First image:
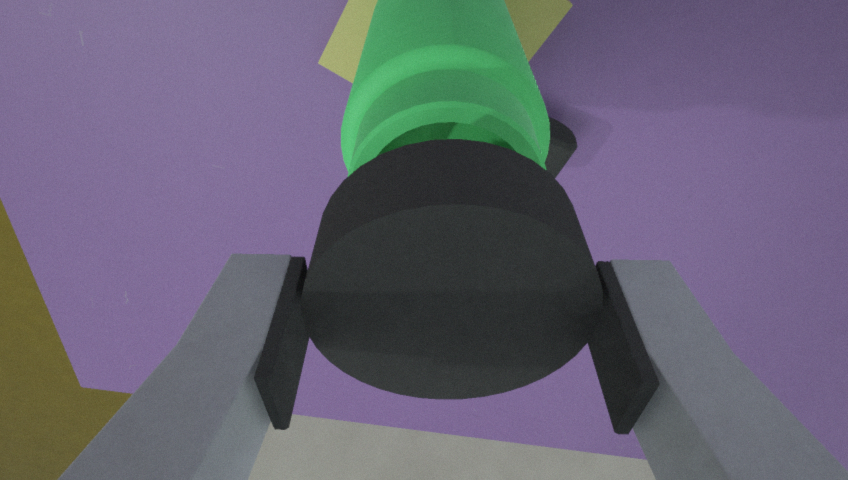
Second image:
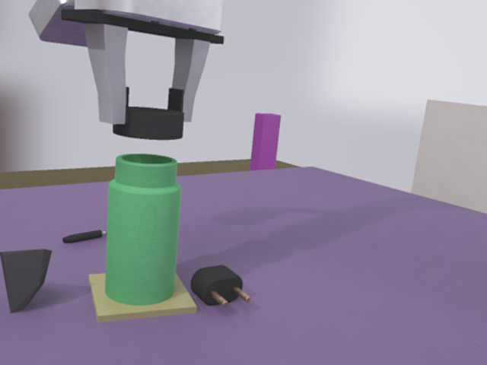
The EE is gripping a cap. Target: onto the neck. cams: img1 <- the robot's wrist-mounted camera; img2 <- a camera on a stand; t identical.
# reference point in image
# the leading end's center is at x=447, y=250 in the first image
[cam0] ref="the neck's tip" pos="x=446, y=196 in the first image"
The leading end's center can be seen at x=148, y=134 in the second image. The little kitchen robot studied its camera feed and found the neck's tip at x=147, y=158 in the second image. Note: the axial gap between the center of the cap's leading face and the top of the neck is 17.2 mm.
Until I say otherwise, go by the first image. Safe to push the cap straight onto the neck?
Yes. It's lined up and straight, so guide it straight on.
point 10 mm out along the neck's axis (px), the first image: x=447, y=226
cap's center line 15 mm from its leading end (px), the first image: x=450, y=313
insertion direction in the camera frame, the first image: [0.01, -0.67, 0.75]
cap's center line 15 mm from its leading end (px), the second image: x=149, y=112
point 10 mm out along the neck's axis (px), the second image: x=147, y=144
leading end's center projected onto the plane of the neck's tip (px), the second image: x=146, y=158
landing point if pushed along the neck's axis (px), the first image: x=445, y=196
